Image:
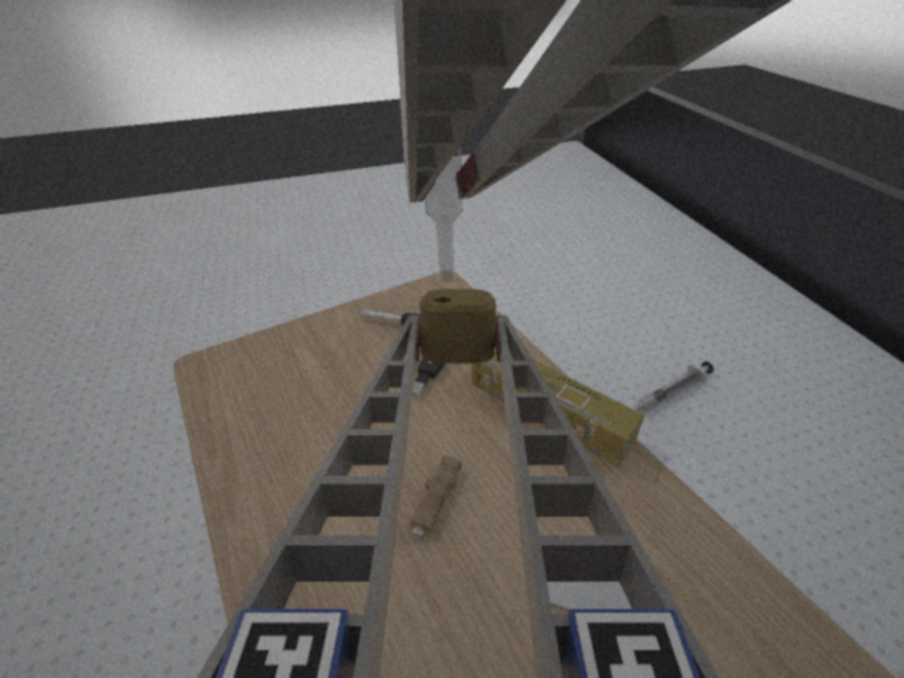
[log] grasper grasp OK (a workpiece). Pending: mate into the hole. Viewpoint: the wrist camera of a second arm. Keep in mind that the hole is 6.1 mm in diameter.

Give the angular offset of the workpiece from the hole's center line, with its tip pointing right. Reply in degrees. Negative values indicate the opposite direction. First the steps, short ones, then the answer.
Tip at (446, 280)
20 mm back along its center line: (444, 214)
If it were straight, that would be at (446, 213)
The difference has a component of 2.1 px left
At about 3.44 px/mm, that's 2.1 / 3.44 = 0.6 mm
Its back end leans asin(0.6 / 20) = 2° that way, so its tip points right
=> 2
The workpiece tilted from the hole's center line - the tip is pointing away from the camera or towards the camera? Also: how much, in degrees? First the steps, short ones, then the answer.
If it were straight, the workpiece would be seen about 74° from end-on
It's seen about 74° from end-on
Its back end leans 74 - 74 = 0°
=> 0°
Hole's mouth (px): (442, 299)
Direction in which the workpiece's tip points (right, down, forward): [0.03, 0.93, 0.38]
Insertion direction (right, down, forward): [0.00, 0.93, 0.37]
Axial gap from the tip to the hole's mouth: 7.3 mm
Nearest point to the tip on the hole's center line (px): (442, 277)
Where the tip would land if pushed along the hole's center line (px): (447, 303)
